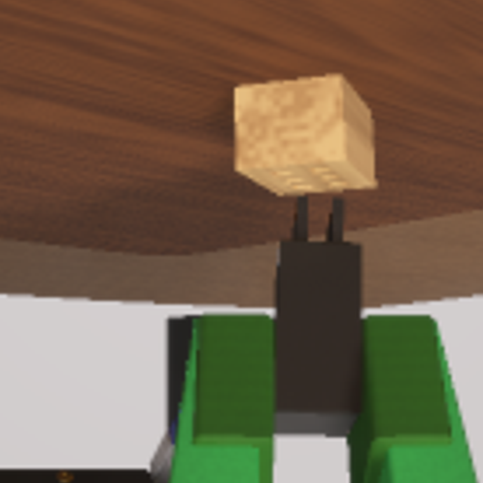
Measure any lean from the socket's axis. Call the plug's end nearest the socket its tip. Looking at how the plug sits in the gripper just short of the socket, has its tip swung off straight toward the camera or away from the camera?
Its tip has swung 14.4° away from the camera.
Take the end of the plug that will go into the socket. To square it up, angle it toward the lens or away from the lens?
Toward the lens
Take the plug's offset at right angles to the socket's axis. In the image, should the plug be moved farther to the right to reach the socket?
No
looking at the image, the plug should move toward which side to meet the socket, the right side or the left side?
the left side
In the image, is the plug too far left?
No
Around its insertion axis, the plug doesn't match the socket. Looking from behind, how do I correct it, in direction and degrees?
Counter-clockwise by 19.0°
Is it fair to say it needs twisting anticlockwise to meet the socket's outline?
Yes
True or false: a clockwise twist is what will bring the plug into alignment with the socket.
False
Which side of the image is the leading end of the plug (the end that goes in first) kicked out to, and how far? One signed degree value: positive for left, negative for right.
-3.0°
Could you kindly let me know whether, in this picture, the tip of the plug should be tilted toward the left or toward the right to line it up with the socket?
The tip should be tilted toward the left.
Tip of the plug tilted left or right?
Right
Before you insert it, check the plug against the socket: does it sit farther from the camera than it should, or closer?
Farther
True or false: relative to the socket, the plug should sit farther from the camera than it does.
False
